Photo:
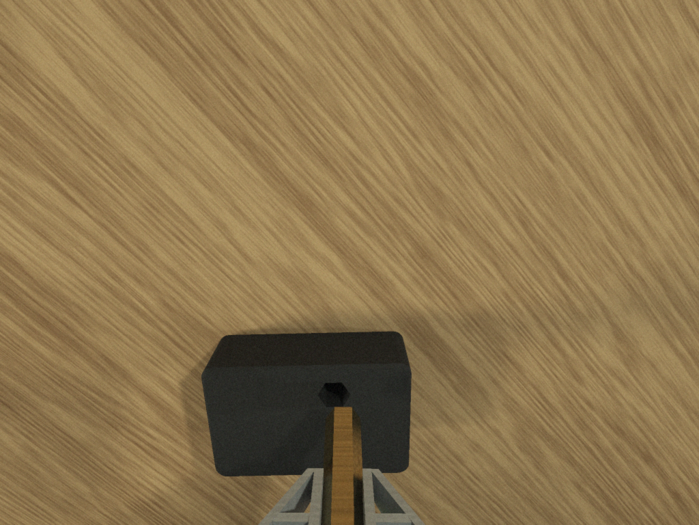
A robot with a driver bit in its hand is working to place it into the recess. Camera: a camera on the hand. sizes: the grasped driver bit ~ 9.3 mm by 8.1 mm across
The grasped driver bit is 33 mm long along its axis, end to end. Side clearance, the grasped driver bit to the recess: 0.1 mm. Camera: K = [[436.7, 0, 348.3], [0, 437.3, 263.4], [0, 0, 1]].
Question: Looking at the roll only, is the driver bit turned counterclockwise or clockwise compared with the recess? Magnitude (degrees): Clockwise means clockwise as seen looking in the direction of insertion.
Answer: 2 deg clockwise
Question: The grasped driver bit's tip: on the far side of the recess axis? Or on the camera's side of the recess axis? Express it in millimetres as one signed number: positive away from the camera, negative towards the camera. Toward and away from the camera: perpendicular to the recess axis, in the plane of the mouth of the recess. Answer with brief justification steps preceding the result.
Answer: Tip at (343, 416), recess at (334, 395)
Gap along the axis ≈ 9.4 mm
Pushed straight in, it lands at (343, 395)
Its miss has a component of 0.1 px away from the camera
Scale that way ≈ 2.91 px/mm
Offset = 0.1 / 2.91 = 0.0 mm
=> 0.0
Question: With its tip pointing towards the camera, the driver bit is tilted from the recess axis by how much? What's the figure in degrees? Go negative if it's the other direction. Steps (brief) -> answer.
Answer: If it were straight, the driver bit would be seen about 38° from end-on
It's seen about 47° from end-on
Its tail end leans 47 - 38 = 9° away from the camera, so its tip points towards the camera
=> 9
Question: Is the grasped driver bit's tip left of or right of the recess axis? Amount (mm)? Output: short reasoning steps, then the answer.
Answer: Tip at (343, 416), recess at (334, 395)
Gap along the axis ≈ 9.4 mm
Pushed straight in, it lands at (343, 395)
Its miss has a component of 9.3 px right
Scale that way ≈ 3.44 px/mm
Offset = 9.3 / 3.44 = 2.7 mm
=> 2.7 mm right
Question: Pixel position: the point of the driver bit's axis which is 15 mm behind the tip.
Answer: (342, 465)
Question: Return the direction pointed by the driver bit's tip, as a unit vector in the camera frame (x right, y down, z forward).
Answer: [-0.01, -0.47, 0.89]
